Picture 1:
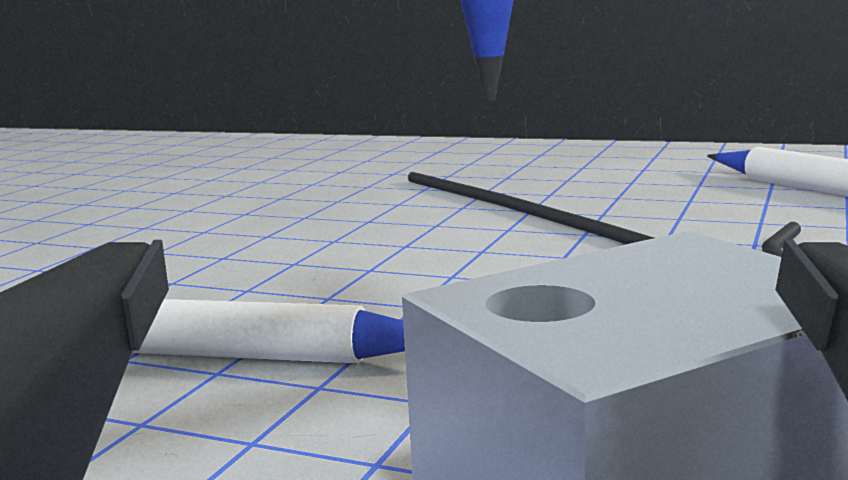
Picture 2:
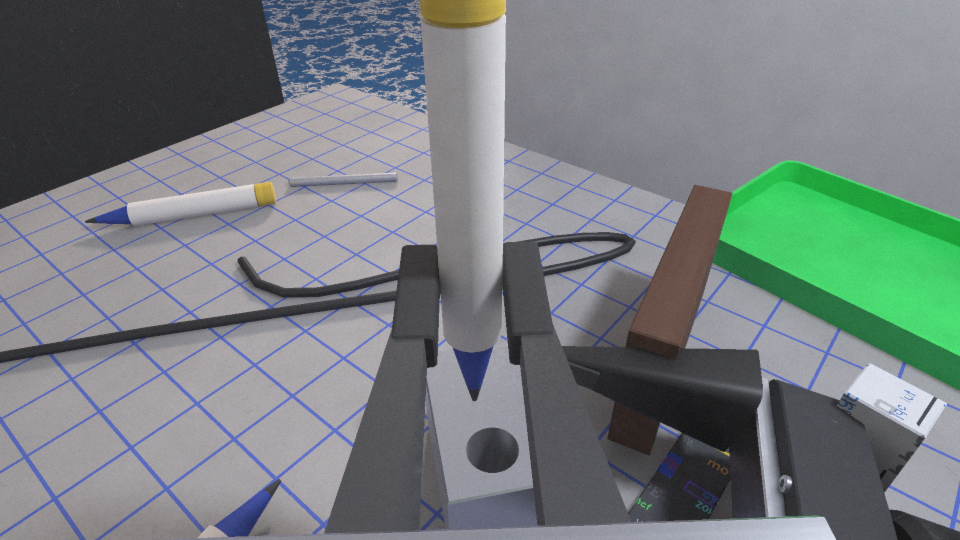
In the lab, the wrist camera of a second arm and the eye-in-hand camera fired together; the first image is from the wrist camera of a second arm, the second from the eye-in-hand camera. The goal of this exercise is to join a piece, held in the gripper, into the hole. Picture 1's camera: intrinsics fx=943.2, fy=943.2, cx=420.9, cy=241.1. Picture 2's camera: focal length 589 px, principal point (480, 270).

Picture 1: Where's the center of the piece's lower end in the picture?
(490, 100)
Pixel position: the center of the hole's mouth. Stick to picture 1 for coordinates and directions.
(540, 302)
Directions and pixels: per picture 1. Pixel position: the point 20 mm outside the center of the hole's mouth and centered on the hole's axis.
(537, 176)
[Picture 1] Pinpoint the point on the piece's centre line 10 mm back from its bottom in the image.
(488, 31)
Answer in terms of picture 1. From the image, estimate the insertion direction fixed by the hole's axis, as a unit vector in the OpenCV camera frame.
[0.05, 0.96, 0.27]
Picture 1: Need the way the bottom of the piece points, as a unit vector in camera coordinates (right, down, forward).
[0.05, 0.96, 0.27]
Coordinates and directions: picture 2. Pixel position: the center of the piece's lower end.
(474, 399)
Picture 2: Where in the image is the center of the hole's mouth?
(492, 449)
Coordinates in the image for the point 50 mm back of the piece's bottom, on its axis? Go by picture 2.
(470, 255)
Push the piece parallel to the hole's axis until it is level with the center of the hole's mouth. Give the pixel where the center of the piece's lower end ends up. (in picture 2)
(476, 464)
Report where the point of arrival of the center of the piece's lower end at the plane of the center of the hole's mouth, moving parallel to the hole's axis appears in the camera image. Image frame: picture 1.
(496, 297)
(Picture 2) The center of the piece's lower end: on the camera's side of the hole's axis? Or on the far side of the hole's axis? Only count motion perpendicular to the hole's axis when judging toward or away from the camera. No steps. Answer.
camera's side
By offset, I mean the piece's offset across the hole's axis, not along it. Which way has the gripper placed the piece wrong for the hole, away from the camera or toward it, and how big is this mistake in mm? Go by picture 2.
Toward the camera, 5.3 mm.
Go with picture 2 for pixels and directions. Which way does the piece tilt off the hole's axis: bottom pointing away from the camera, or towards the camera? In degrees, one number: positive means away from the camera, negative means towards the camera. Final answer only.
0
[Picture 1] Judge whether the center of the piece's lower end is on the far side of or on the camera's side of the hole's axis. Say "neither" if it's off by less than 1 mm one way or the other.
far side
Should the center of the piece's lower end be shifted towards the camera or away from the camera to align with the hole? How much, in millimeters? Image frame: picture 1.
towards, 2.7 mm
